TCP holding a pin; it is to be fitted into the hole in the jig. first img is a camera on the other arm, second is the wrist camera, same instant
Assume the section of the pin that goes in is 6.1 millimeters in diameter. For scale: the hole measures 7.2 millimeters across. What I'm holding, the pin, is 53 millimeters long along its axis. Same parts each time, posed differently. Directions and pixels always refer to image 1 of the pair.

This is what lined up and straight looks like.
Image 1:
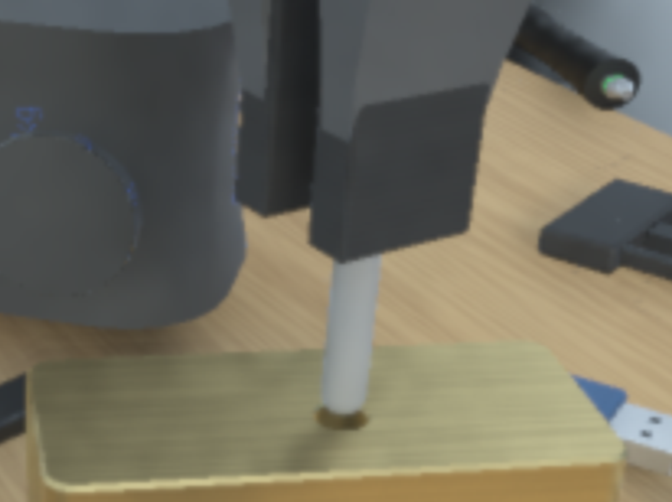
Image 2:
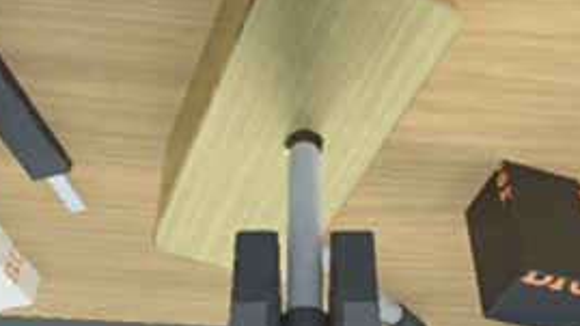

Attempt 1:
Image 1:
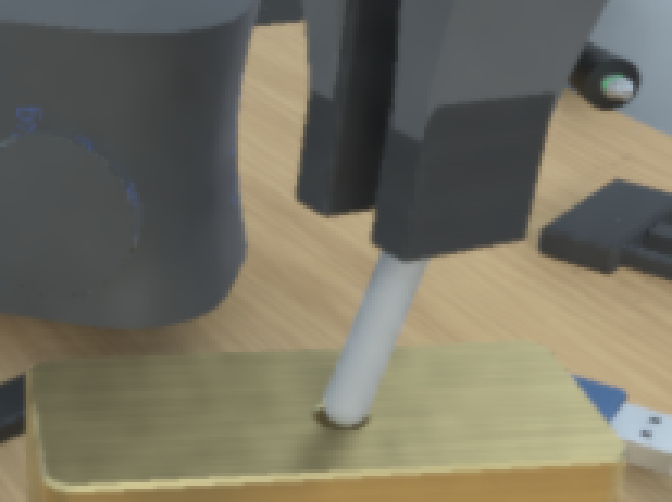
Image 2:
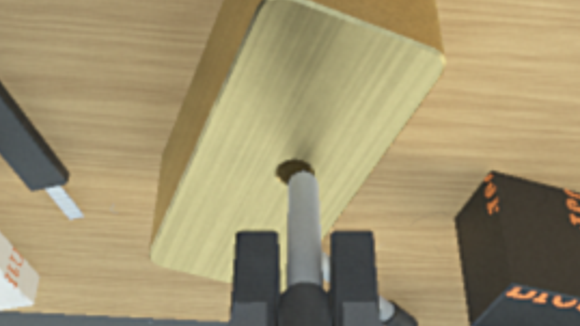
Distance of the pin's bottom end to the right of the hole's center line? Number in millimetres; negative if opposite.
-0.2
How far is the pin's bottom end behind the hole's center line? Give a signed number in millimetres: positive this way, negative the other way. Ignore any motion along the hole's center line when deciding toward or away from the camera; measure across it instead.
-2.4
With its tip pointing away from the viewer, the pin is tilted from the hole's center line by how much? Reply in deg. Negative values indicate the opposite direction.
-13
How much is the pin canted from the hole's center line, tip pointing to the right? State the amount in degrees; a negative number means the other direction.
-15

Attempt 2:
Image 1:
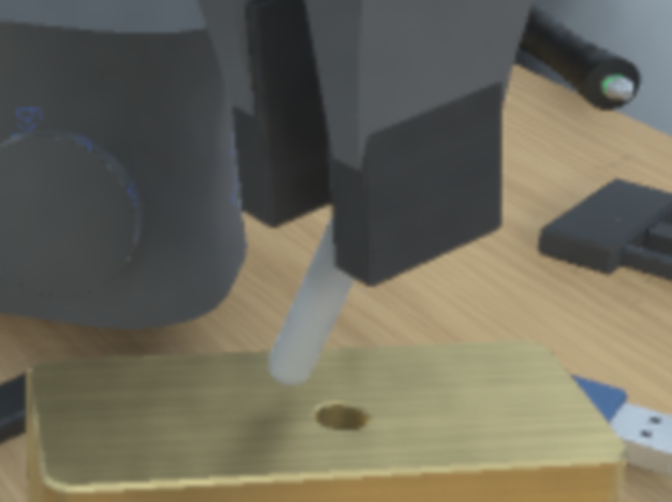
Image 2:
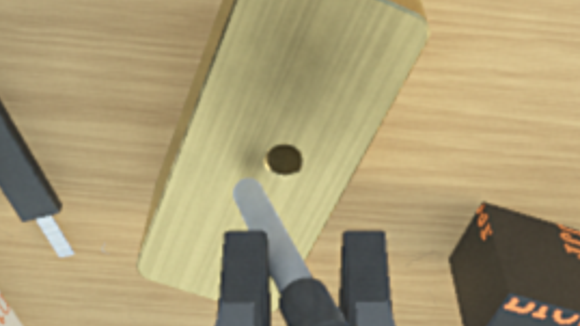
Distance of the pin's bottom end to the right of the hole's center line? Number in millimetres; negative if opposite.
-8.1
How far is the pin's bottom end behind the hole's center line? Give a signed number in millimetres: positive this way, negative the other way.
3.4
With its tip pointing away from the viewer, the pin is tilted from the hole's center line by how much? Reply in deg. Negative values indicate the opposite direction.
8
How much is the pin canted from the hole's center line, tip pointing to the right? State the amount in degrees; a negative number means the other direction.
-16

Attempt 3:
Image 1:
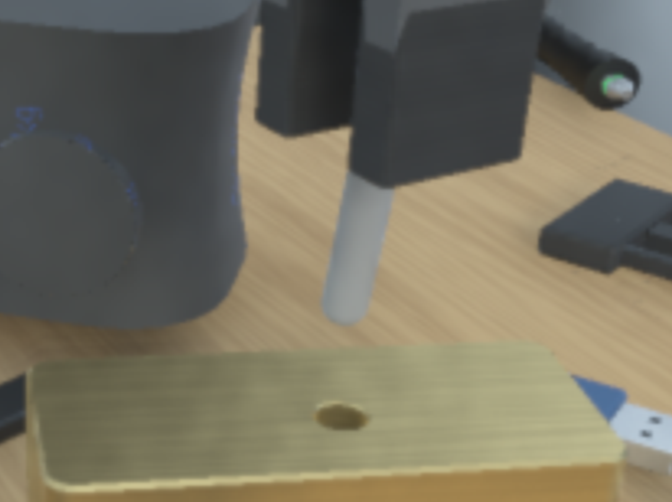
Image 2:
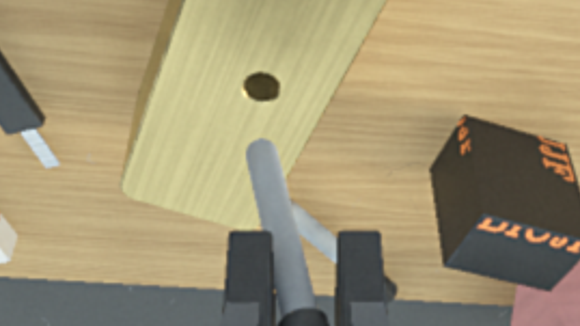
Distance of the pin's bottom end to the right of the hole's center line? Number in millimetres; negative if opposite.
-1.2
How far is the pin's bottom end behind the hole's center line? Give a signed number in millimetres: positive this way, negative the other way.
-0.9
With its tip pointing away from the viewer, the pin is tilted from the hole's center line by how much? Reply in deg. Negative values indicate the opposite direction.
11
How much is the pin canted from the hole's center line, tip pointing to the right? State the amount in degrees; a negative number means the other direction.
-5

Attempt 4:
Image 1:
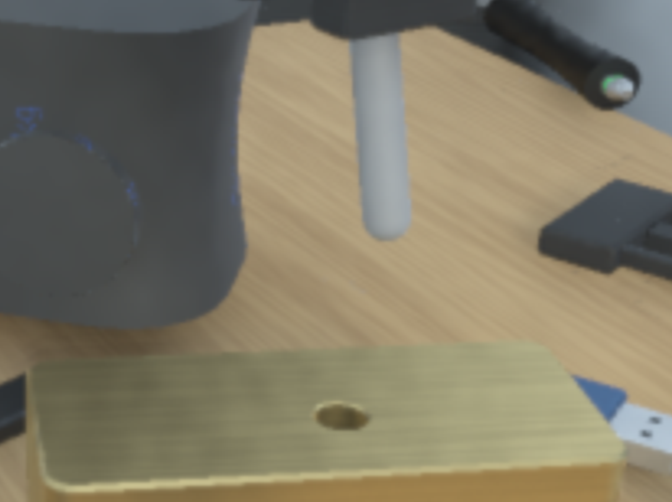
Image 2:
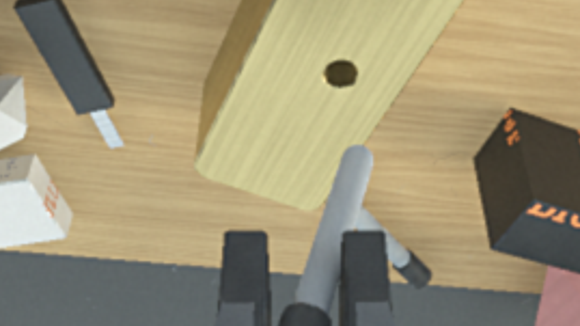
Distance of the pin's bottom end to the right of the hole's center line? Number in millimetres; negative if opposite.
3.6
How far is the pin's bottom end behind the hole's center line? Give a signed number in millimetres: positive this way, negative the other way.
-0.5
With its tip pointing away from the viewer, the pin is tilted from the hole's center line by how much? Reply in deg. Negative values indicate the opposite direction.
-11
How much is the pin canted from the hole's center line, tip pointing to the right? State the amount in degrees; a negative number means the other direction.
10
